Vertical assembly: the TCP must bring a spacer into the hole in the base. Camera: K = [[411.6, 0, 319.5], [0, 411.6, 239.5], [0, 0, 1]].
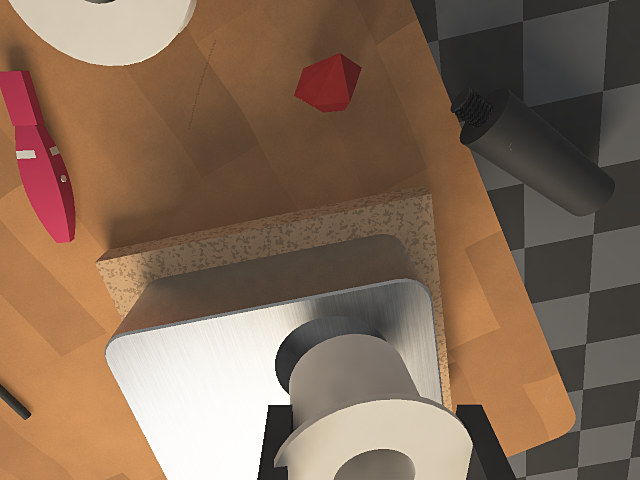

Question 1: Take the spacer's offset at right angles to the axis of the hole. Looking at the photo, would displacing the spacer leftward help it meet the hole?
Yes
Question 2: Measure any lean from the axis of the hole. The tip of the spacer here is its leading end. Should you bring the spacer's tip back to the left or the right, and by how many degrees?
The right, 5°
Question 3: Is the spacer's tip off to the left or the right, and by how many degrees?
The left, 5°
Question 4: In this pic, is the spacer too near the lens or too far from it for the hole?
Too near
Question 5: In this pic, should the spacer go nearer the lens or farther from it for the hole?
Farther
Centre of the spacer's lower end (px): (348, 383)
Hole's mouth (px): (333, 365)
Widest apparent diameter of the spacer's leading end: 118 px
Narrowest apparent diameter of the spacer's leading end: 90 px
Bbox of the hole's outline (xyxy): [275, 316, 392, 409]
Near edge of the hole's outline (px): (327, 316)
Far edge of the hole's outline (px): (339, 409)
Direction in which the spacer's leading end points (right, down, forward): [-0.13, -0.39, 0.91]
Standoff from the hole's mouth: 10 mm
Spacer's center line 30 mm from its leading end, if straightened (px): (360, 467)
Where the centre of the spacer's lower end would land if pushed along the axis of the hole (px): (345, 362)
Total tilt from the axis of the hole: 5°
